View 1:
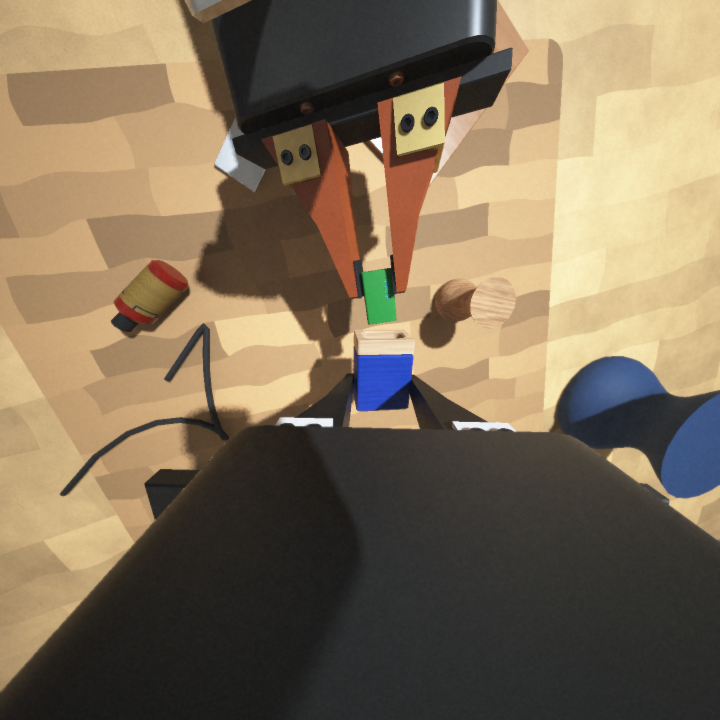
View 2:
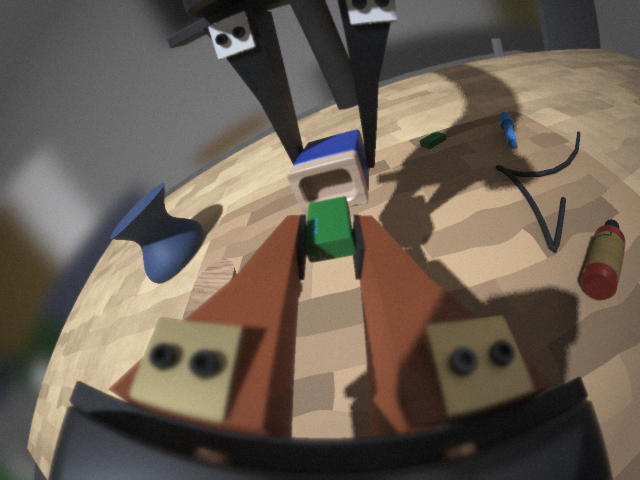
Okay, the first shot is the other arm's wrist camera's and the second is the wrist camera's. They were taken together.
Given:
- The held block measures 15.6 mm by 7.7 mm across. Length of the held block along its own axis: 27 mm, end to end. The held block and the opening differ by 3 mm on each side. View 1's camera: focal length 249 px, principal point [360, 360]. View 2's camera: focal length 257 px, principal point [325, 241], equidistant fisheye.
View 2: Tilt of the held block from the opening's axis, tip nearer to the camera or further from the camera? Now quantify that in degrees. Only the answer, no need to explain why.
further, 5°
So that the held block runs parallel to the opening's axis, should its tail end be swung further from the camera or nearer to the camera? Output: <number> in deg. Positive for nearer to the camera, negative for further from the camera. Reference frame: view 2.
-5
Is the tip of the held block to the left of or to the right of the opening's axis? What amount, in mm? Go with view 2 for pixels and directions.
right, 2.7 mm
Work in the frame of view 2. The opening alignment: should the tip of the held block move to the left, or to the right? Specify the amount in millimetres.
left, 2.7 mm
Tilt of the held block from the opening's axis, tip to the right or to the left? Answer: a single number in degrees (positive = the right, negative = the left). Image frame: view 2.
-8
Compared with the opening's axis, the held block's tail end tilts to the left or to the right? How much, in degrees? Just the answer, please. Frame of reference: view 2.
right, 8°
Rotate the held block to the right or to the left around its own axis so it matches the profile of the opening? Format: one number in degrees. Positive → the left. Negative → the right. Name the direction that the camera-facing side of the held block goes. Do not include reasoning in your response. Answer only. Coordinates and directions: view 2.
5
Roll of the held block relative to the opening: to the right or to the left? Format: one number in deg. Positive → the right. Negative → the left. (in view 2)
5
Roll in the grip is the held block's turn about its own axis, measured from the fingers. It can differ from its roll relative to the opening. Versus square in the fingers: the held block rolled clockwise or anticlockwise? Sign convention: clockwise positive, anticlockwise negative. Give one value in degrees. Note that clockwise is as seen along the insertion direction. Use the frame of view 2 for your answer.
-14
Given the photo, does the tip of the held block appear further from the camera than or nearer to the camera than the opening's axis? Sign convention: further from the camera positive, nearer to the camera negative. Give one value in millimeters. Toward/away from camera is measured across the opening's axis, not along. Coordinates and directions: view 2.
4.8
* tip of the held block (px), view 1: [381, 321]
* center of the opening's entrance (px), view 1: [382, 334]
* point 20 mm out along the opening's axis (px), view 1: [384, 296]
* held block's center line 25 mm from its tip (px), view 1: [376, 273]
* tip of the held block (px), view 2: [329, 207]
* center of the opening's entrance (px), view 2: [327, 188]
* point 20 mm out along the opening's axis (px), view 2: [318, 216]
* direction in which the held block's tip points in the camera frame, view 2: [0.00, -0.62, 0.79]
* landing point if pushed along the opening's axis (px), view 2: [331, 200]
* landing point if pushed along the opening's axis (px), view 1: [381, 331]
